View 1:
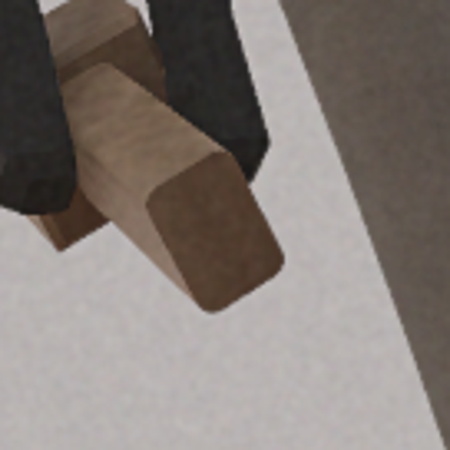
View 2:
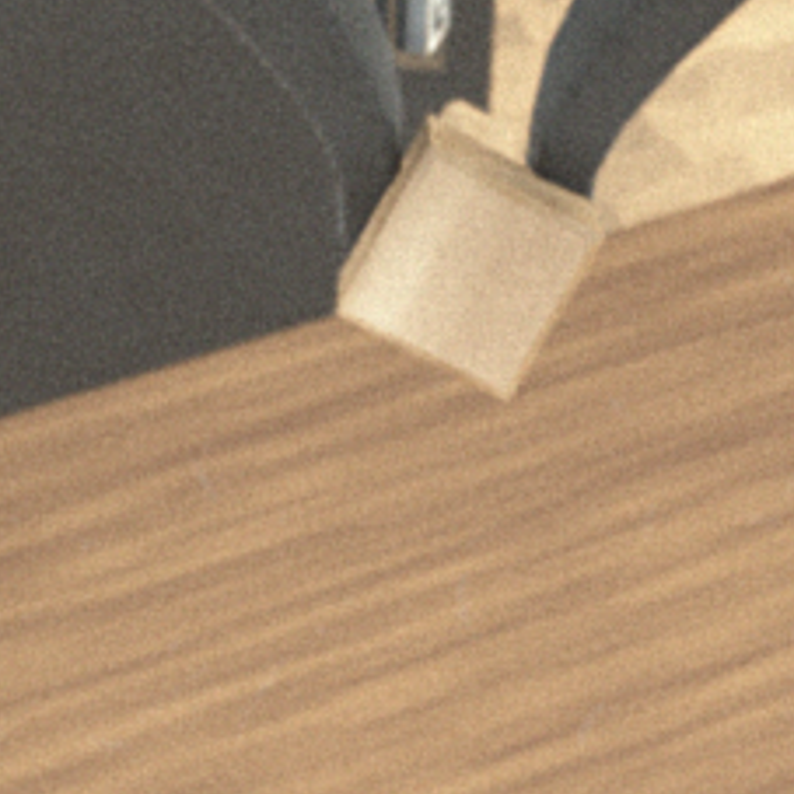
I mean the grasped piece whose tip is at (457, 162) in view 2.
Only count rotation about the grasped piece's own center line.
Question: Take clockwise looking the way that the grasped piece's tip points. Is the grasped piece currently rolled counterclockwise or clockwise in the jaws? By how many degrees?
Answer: 28 deg clockwise

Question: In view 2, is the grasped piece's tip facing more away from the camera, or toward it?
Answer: Away

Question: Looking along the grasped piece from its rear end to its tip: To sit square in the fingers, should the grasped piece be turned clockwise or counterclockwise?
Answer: Counterclockwise

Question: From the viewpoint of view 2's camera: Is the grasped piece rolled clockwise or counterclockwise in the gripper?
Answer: Clockwise
